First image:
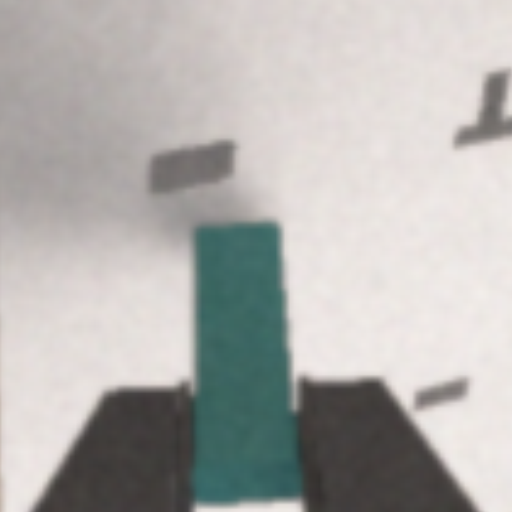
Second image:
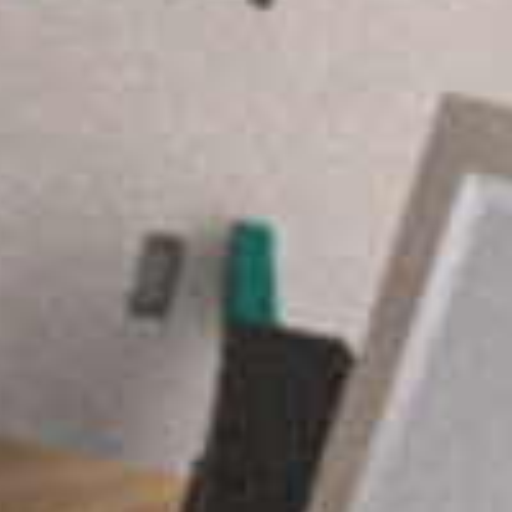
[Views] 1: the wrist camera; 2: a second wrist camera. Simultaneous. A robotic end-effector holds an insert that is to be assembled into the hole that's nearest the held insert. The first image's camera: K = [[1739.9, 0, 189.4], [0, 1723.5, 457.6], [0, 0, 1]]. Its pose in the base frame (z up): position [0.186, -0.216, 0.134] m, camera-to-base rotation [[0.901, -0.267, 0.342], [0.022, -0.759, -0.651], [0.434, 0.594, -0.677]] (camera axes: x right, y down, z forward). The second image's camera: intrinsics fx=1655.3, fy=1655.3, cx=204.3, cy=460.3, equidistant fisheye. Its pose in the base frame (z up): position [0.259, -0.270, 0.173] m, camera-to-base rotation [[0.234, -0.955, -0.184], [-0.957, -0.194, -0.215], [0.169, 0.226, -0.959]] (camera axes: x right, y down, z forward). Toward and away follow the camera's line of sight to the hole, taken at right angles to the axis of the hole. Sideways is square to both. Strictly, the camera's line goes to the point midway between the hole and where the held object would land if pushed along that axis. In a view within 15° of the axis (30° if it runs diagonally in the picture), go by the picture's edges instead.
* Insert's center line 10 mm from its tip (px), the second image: [247, 313]
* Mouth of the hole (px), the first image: [193, 168]
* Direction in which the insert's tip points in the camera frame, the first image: [0.00, -0.61, 0.79]
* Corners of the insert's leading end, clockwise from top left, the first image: [191, 226], [281, 219], [283, 256], [195, 263]
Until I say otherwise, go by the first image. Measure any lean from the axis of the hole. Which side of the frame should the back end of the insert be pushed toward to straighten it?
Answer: Right
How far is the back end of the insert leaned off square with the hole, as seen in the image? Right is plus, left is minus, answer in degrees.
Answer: -19°
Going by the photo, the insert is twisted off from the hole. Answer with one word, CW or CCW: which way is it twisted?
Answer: CCW
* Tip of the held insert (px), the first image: [238, 241]
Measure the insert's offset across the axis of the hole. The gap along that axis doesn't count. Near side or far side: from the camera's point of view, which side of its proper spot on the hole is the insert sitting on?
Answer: Far side
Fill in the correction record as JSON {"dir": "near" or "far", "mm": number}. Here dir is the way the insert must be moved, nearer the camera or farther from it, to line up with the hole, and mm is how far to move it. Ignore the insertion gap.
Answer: {"dir": "near", "mm": 8.3}
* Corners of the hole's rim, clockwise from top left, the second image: [147, 229], [189, 239], [167, 322], [125, 312]
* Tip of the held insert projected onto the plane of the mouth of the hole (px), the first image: [228, 230]
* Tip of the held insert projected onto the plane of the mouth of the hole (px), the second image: [241, 255]
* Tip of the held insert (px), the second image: [245, 257]
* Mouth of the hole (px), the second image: [157, 276]
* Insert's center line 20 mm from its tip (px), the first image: [242, 365]
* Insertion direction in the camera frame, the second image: [-0.17, -0.23, 0.96]
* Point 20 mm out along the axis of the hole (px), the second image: [191, 303]
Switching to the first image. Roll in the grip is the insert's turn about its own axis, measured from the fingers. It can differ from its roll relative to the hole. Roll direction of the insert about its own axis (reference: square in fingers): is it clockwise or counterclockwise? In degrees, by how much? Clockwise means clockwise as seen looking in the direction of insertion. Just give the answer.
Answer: 2 degrees counterclockwise
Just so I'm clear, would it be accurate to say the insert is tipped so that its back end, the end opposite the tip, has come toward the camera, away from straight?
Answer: Yes
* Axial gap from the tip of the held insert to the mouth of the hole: 2.0 mm
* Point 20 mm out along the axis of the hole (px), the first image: [301, 287]
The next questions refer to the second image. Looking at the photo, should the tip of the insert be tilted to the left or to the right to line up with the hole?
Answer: To the left.
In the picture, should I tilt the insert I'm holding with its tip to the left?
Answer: Yes
